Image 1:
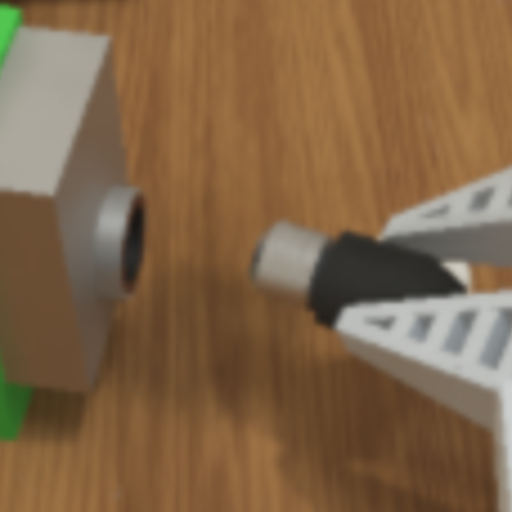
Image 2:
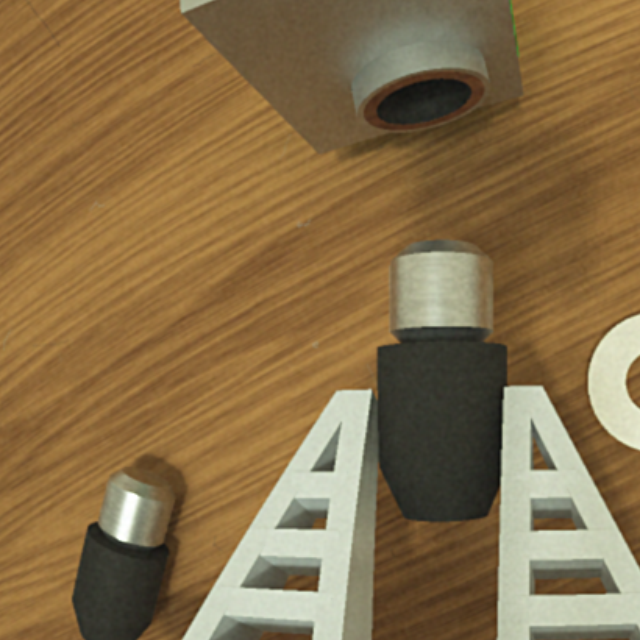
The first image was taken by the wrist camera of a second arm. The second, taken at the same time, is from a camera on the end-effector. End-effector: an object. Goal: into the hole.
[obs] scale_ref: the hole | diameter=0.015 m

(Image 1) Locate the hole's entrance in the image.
(134, 244)
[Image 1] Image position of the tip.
(260, 255)
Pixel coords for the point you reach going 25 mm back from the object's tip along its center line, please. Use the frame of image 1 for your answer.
(390, 295)
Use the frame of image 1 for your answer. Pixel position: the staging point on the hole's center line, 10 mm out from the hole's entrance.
(187, 250)
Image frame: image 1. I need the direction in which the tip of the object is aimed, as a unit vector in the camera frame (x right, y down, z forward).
[-0.92, -0.30, 0.23]
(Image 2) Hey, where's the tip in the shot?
(441, 247)
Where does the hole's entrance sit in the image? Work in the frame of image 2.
(424, 102)
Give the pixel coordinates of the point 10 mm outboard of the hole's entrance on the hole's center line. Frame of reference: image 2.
(438, 160)
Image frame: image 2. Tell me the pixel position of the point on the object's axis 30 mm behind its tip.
(444, 463)
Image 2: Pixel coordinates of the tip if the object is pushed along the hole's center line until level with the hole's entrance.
(405, 96)
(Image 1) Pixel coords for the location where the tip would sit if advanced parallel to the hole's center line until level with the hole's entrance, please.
(129, 239)
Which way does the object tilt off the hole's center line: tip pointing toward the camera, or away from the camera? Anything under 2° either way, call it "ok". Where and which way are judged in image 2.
ok
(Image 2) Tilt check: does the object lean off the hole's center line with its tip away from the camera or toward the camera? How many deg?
toward, 1°
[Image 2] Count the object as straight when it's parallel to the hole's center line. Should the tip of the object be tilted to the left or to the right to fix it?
The tip should be tilted to the left.
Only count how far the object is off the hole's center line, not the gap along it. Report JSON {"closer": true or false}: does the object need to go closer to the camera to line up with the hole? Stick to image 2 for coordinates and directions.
{"closer": false}
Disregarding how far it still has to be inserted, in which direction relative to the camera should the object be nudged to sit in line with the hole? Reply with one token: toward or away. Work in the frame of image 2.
away
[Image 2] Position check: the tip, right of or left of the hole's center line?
left
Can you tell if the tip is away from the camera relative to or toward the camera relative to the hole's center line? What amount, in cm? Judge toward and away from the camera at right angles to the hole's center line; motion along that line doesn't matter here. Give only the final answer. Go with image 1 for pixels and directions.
toward, 0.44 cm
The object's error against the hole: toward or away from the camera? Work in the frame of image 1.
Toward
